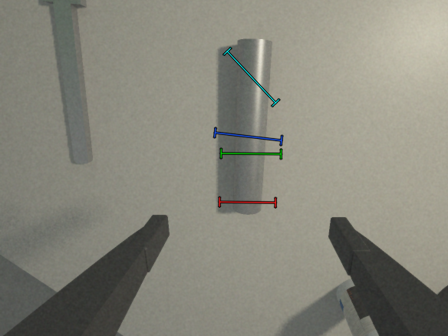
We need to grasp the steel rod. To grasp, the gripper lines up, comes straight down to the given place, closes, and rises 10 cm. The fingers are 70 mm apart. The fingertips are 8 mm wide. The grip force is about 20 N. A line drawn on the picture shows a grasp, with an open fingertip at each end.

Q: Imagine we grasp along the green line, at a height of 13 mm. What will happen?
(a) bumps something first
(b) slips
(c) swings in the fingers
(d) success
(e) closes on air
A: c
